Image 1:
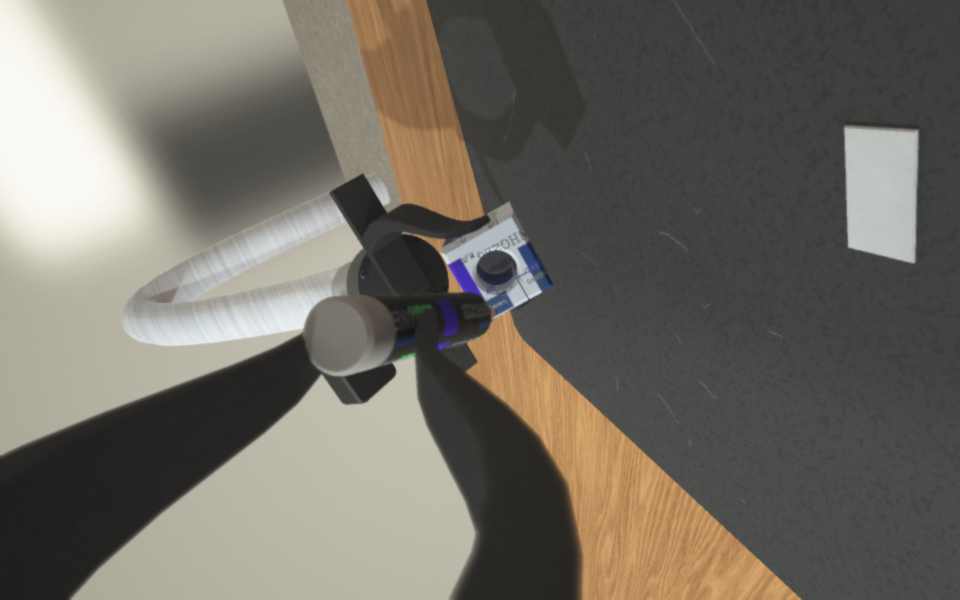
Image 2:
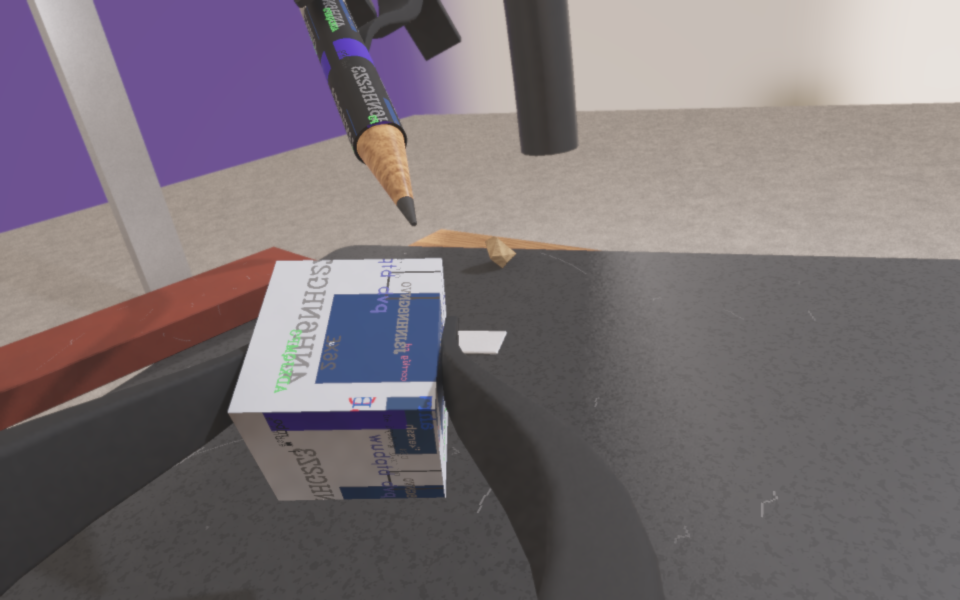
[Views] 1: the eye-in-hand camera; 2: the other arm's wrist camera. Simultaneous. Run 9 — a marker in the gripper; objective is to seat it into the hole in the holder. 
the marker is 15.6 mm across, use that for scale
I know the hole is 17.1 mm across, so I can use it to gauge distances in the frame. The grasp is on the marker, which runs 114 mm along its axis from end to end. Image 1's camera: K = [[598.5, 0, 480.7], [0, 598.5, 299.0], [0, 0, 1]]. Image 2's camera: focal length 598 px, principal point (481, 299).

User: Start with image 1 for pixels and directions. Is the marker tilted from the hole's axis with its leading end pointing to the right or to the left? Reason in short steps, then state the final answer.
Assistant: Leading end at (495, 312)
50 mm back along its center line: (449, 319)
If it were straight, that would be at (498, 359)
The difference has a component of 49.3 px to the left
At about 3.41 px/mm, that's 49.3 / 3.41 = 14.5 mm
Its tail end leans asin(14.5 / 50) = 17° that way, so its leading end points to the right
Final answer: Right
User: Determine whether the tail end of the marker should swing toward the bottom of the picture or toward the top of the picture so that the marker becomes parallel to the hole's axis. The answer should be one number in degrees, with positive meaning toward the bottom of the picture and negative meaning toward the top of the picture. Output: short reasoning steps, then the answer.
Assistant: Leading end at (495, 312)
50 mm back along its center line: (449, 319)
If it were straight, that would be at (498, 359)
The difference has a component of 36.5 px toward the top of the picture
At about 3.24 px/mm, that's 36.5 / 3.24 = 11.3 mm
Its tail end leans asin(11.3 / 50) = 13° that way, so its leading end points toward the bottom of the picture
Final answer: 13
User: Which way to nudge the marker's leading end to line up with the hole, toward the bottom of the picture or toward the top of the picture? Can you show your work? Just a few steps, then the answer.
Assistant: Leading end at (495, 312), hole at (496, 271)
Gap along the axis ≈ 22.2 mm
Pushed straight in, it lands at (494, 297)
Its miss has a component of 25.7 px toward the bottom of the picture
Scale that way ≈ 2.39 px/mm
Offset = 25.7 / 2.39 = 10.8 mm
Final answer: Up
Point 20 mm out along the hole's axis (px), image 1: (497, 282)
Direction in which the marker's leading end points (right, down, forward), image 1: [0.29, -0.02, 0.96]
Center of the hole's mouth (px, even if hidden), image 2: (372, 305)
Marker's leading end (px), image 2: (414, 224)
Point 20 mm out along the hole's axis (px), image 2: (381, 248)
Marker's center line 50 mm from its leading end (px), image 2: (364, 106)
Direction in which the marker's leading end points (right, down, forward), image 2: [0.35, 0.77, -0.54]
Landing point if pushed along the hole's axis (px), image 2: (408, 287)
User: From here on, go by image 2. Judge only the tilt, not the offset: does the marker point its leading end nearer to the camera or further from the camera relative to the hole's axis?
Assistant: Further
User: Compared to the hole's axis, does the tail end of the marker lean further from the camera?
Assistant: No
